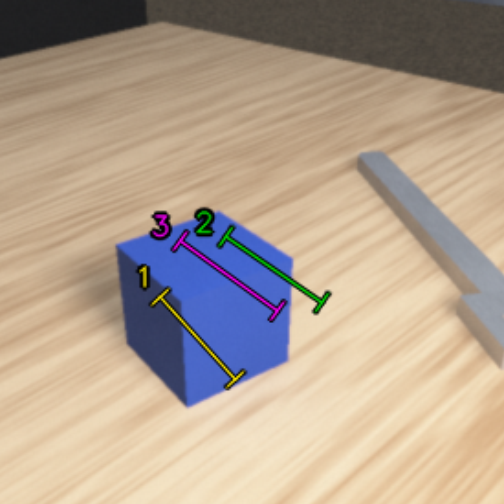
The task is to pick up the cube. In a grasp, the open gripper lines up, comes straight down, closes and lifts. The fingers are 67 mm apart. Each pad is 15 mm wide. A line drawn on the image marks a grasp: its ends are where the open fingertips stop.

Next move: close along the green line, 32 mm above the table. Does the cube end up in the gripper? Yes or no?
No
